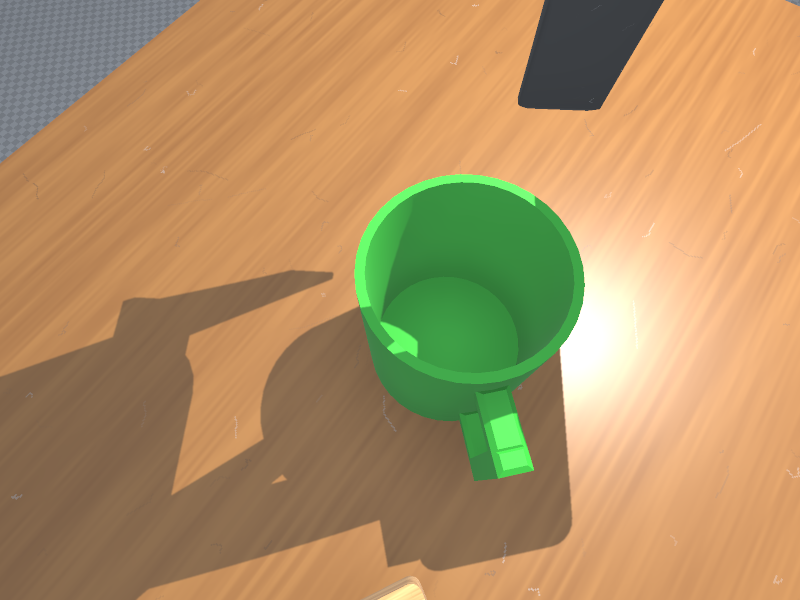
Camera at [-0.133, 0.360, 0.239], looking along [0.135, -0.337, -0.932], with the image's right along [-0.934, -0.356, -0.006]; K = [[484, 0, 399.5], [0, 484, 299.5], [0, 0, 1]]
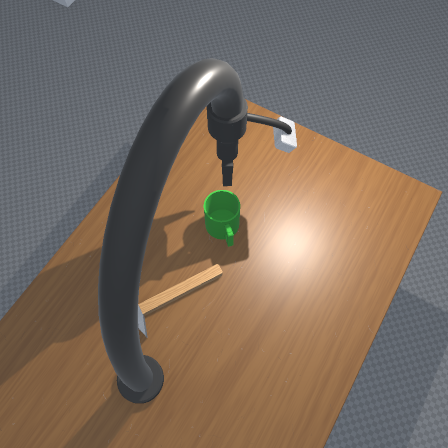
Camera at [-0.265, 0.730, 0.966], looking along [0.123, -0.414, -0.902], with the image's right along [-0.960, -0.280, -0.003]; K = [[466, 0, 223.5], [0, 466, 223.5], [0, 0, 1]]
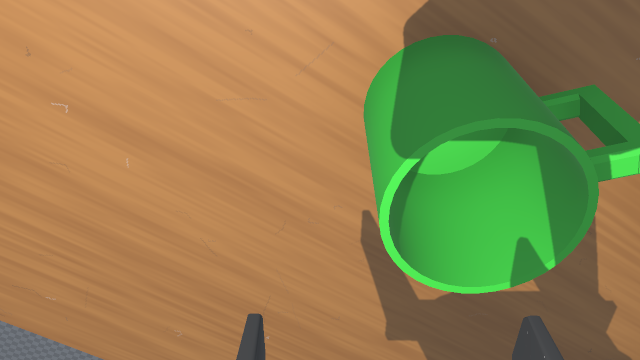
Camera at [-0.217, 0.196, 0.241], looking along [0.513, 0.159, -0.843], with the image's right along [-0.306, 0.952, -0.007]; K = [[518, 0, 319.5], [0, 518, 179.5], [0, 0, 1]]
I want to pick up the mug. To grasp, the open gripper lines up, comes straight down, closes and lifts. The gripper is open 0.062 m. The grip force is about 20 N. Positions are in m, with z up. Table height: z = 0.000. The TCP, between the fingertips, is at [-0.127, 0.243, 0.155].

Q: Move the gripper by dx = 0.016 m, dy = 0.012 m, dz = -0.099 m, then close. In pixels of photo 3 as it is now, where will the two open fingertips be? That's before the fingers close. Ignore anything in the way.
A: [305, 182] and [451, 182]

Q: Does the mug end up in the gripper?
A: Yes

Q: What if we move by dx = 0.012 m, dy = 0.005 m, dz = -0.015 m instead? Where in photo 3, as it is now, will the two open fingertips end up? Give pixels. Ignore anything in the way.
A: [274, 324] and [493, 325]

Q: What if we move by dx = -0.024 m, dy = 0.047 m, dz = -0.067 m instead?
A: [431, 164] and [611, 165]

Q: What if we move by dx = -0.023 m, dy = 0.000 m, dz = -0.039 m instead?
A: [297, 175] and [514, 177]

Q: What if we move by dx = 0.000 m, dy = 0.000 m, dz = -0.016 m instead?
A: [270, 288] and [498, 290]
